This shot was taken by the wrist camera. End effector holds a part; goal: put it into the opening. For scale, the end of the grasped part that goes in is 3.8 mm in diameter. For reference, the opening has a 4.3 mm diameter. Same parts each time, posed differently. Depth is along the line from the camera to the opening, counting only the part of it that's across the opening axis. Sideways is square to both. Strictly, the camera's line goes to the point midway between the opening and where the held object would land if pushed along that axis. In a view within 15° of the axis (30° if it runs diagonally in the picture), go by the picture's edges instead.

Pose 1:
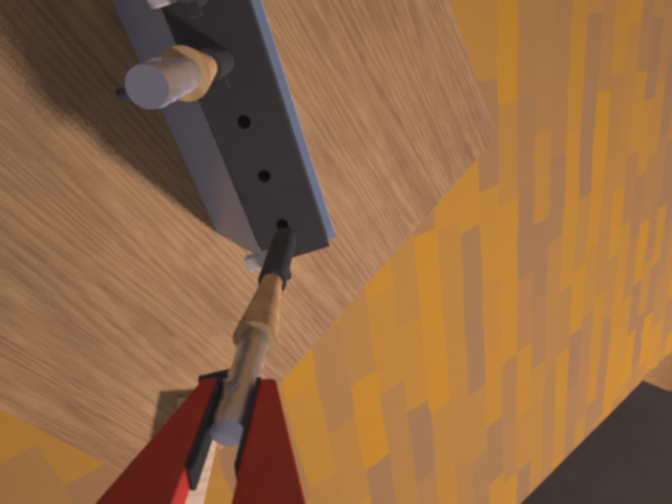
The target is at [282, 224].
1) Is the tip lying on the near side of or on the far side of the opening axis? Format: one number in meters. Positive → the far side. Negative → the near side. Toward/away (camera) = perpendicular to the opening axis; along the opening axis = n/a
0.000
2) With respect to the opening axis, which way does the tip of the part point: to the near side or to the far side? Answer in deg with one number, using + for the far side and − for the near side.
+1

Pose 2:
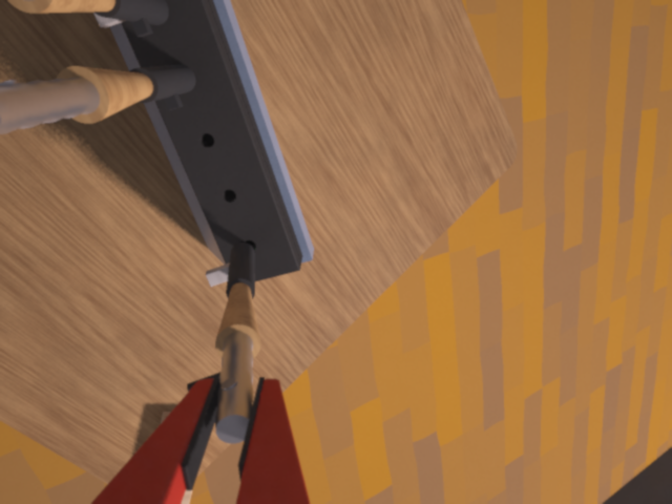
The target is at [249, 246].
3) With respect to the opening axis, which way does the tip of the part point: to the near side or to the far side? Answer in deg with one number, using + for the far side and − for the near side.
+8

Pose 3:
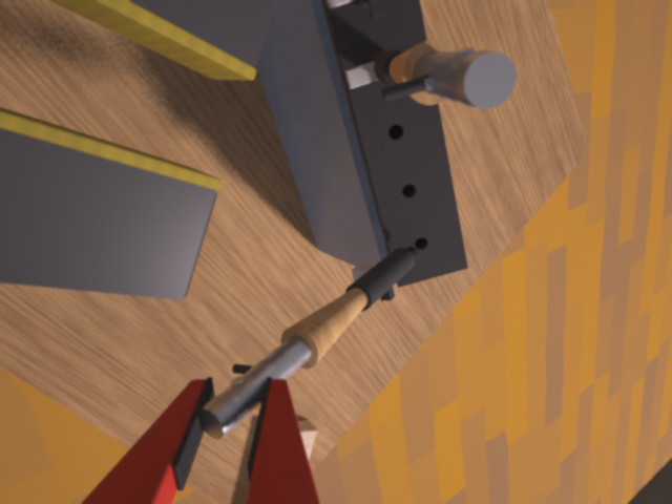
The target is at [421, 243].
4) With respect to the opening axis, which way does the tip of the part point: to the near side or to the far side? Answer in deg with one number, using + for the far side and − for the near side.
+20

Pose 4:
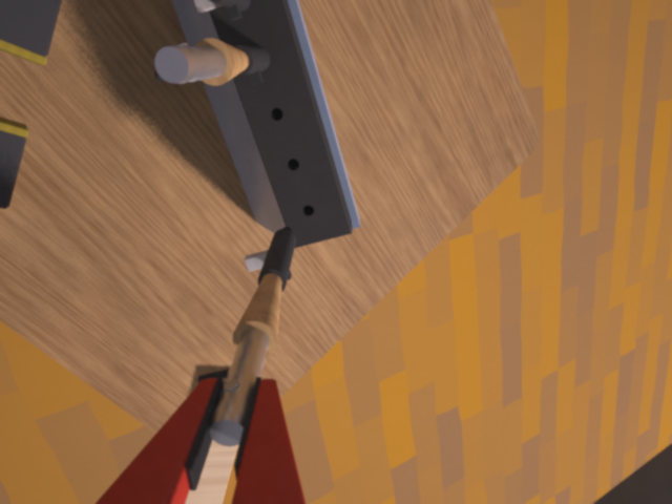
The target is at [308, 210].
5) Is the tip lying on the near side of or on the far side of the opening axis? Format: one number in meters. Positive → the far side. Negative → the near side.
+0.002

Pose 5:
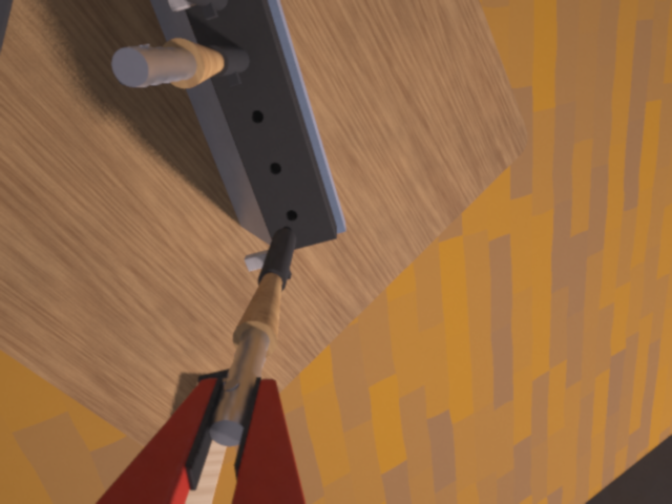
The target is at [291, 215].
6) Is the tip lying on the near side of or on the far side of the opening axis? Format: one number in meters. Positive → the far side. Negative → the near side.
0.000
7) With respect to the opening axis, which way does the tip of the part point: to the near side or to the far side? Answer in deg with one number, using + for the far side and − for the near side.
0

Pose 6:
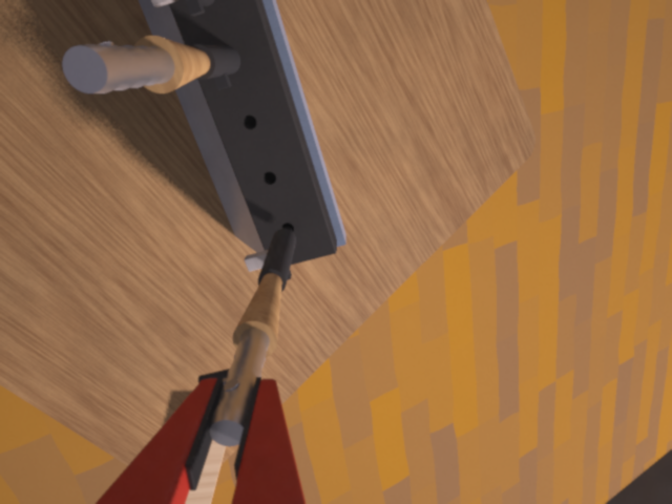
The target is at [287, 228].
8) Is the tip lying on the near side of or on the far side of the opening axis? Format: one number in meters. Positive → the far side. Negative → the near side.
0.000
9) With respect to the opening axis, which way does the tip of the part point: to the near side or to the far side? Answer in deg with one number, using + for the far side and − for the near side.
0

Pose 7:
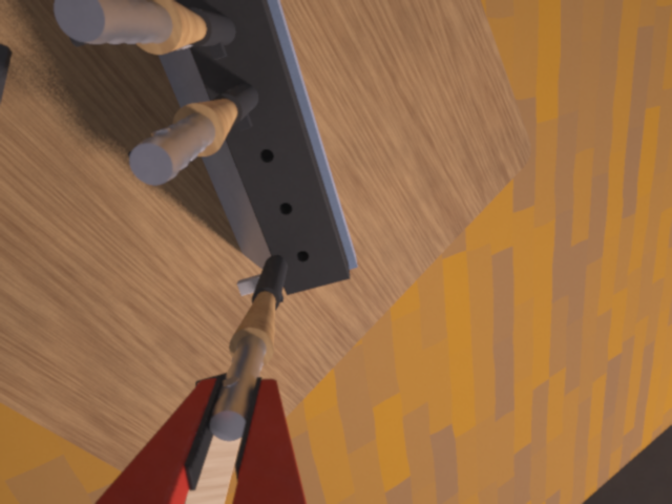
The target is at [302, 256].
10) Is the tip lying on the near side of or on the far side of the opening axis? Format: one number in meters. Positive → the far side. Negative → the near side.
+0.002
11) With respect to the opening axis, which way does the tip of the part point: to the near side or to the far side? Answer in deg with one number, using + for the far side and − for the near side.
+9

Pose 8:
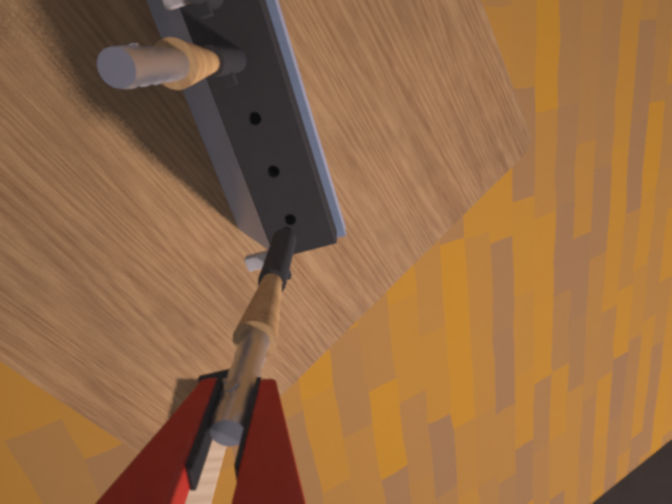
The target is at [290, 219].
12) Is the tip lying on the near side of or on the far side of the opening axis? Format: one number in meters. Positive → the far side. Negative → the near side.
0.000
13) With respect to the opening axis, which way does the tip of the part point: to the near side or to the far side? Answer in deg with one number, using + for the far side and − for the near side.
0
